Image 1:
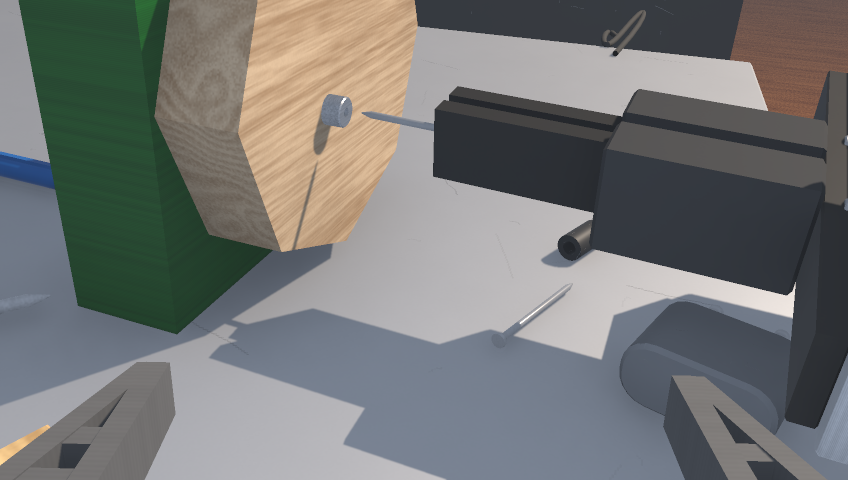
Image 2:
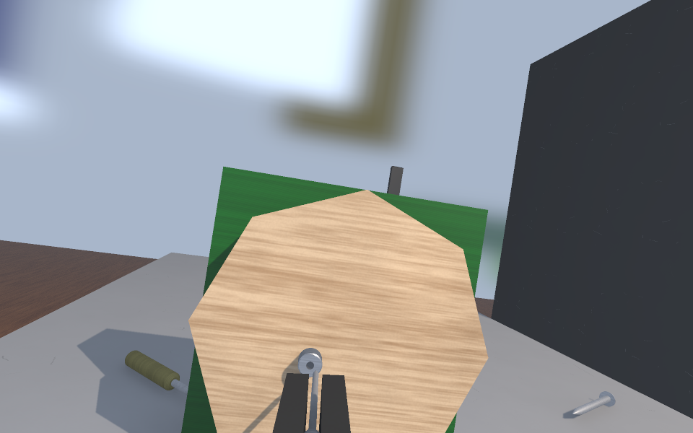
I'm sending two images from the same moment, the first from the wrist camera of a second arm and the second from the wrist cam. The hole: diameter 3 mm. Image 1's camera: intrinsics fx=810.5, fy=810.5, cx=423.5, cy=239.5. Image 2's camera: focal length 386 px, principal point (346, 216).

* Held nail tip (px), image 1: (361, 112)
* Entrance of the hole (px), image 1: (346, 112)
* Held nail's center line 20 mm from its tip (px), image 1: (423, 125)
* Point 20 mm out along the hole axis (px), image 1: (409, 123)
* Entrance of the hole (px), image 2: (310, 365)
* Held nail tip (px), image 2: (315, 370)
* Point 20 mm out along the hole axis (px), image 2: (310, 389)
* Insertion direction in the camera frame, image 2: [-0.09, -0.01, 1.00]
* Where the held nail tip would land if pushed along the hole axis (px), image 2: (315, 366)
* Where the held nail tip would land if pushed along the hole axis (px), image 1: (349, 110)

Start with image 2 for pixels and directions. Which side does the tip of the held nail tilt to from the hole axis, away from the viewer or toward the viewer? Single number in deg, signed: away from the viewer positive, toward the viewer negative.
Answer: -0.1

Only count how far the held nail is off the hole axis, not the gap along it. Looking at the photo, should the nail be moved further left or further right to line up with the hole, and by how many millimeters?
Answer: Further left, 2.1 mm
